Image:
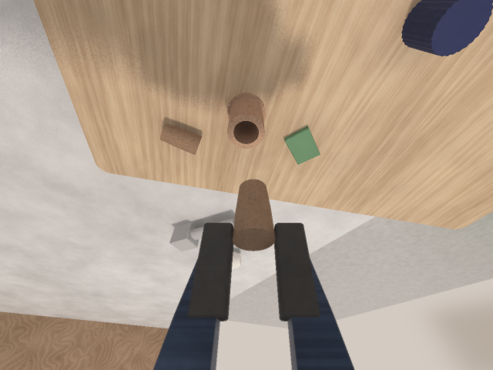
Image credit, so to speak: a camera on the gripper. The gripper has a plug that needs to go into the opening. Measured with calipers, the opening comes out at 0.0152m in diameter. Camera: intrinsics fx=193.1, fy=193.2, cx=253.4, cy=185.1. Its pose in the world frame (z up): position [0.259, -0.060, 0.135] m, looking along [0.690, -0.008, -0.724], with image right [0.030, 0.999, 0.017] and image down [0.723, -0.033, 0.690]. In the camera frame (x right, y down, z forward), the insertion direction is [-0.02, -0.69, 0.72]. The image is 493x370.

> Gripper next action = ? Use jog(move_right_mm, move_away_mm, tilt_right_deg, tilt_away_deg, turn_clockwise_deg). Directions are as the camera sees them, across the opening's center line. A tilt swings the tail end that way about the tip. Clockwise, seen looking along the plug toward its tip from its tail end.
jog(-3.5, -3.8, 0, 0, 0)

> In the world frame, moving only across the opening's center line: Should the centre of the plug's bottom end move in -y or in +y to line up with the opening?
-y

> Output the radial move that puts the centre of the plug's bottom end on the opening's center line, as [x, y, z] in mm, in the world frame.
[-4.0, -3.3, 0.0]

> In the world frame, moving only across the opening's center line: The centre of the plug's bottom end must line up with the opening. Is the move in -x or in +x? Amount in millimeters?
-x, 4.0 mm

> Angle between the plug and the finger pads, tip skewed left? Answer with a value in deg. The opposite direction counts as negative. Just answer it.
1

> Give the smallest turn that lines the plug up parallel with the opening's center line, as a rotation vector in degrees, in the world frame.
[0, 0, 0]
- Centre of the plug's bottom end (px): (252, 189)
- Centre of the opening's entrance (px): (246, 133)
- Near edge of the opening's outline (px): (246, 120)
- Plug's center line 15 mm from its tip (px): (253, 216)
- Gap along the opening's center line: 44.1 mm
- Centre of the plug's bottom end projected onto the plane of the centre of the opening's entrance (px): (251, 138)
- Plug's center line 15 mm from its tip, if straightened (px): (253, 216)
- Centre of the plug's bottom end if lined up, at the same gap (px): (245, 183)
